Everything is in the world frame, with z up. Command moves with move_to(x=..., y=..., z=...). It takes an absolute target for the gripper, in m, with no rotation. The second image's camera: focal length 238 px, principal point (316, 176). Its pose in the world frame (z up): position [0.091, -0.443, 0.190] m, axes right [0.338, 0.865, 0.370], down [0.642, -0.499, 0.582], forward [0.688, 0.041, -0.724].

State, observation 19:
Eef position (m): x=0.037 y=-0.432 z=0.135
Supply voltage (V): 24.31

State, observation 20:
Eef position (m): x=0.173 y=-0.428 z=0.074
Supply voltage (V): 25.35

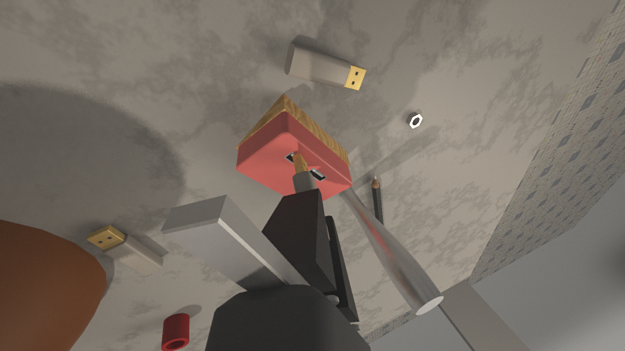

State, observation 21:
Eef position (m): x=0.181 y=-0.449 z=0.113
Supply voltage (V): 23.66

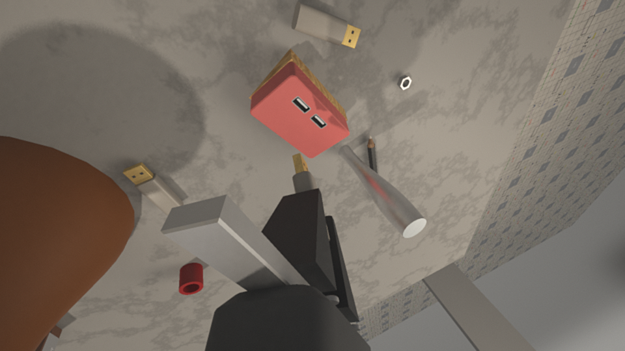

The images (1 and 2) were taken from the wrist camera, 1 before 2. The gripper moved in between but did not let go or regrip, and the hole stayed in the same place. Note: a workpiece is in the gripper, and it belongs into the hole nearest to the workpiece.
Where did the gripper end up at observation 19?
x=0.037 y=-0.432 z=0.135
